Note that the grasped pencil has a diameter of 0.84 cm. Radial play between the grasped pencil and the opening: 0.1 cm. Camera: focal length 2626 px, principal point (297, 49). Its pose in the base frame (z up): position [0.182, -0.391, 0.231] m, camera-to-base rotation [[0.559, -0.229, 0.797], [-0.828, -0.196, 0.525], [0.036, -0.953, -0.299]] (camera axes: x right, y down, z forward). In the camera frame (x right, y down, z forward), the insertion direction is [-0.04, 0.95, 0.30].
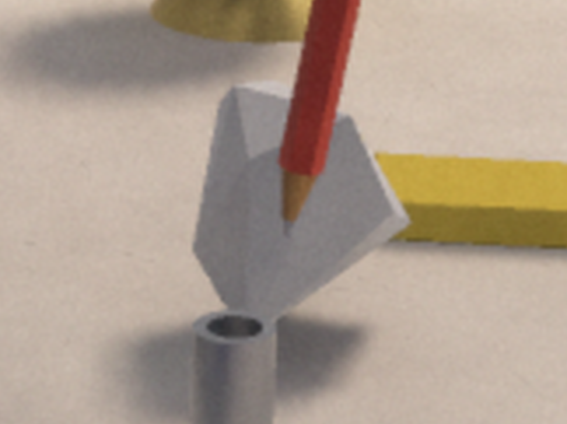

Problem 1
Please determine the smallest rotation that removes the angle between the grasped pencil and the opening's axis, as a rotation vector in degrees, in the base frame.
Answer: [-8, -6, 0]

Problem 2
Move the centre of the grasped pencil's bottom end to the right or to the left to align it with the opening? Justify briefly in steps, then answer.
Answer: Leading end at (285, 235), opening at (234, 326)
Gap along the axis ≈ 17.9 mm
Pushed straight in, it lands at (282, 327)
Its miss has a component of 47.5 px to the right
Scale that way ≈ 5.48 px/mm
Offset = 47.5 / 5.48 = 8.7 mm
So: Left

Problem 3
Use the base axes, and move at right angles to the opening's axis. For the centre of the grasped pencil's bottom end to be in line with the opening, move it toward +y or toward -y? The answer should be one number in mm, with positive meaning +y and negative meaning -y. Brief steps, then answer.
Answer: Move to the right ≈ -8.7 mm, along [0.56, -0.83, 0.00]
Move away from the viewer ≈ -0.4 mm, along [0.83, 0.56, 0.00]
y: -8.7 × -0.83 + -0.4 × 0.56 = 7.0 mm
So: 7.0

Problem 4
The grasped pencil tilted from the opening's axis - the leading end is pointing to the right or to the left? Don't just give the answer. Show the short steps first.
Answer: Leading end at (285, 235)
30 mm back along its center line: (319, 80)
If it were straight, that would be at (291, 78)
The difference has a component of 27.8 px to the right
At about 5.64 px/mm, that's 27.8 / 5.64 = 4.9 mm
Its back end leans asin(4.9 / 30) = 9° that way, so its leading end points to the left
So: Left

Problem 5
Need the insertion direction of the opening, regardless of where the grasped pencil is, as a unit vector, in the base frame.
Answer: [0.00, 0.00, -1.00]

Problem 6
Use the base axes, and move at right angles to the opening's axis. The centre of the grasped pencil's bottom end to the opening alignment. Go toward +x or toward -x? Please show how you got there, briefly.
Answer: Move to the right ≈ -8.7 mm, along [0.56, -0.83, 0.00]
Move away from the viewer ≈ -0.4 mm, along [0.83, 0.56, 0.00]
x: -8.7 × 0.56 + -0.4 × 0.83 = -5.2 mm
So: -x

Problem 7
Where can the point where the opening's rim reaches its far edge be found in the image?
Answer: (235, 315)

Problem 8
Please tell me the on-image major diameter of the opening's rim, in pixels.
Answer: 56

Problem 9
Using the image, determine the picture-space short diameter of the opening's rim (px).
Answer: 23

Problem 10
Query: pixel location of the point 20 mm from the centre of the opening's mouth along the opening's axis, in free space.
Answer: (237, 224)

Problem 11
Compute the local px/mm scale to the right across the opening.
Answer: 5.5
